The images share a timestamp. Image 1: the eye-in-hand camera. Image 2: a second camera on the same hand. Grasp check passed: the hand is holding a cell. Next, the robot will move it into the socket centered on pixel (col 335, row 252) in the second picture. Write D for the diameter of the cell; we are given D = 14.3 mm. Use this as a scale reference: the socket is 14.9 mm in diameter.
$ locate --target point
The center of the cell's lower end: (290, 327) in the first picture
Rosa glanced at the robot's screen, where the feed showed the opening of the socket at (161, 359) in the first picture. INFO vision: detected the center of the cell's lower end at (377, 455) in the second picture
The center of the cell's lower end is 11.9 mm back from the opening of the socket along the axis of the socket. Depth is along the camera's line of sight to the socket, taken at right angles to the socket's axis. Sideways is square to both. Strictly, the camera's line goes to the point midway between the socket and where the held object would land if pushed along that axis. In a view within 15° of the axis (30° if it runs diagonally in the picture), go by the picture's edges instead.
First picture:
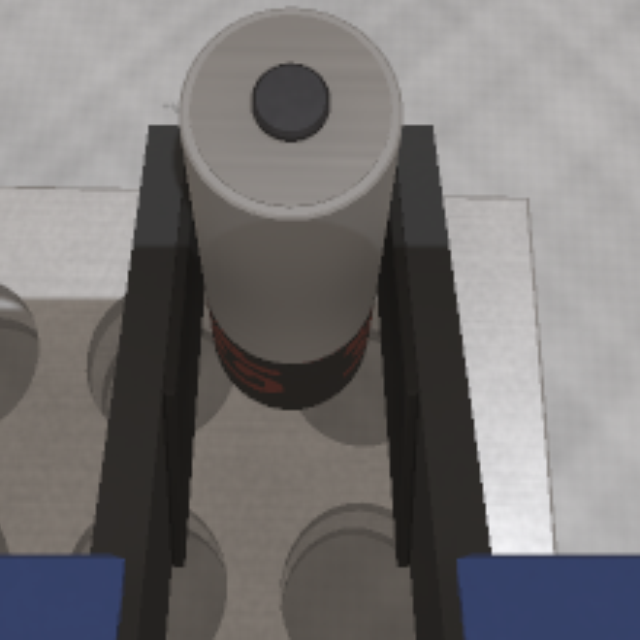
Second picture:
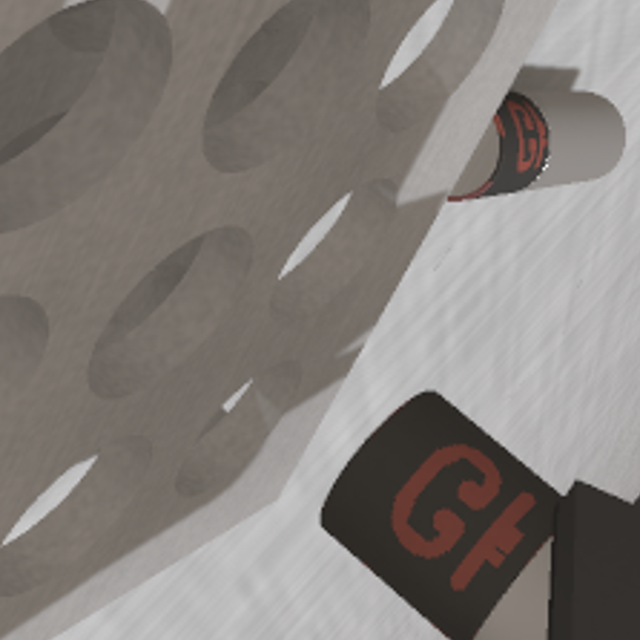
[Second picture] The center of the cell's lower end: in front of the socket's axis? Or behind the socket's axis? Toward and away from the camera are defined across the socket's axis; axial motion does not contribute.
Behind
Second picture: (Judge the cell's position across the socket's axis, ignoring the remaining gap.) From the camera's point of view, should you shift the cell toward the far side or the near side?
The near side
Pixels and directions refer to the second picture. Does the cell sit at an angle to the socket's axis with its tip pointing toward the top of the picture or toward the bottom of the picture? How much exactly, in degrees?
0°
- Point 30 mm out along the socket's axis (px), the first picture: (135, 263)
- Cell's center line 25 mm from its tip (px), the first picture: (290, 237)
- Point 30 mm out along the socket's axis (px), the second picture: (622, 485)
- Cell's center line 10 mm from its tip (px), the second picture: (467, 533)
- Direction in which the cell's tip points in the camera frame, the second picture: [-0.78, -0.58, 0.23]
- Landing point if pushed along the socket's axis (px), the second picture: (274, 368)
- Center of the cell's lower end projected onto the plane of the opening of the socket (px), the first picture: (290, 361)
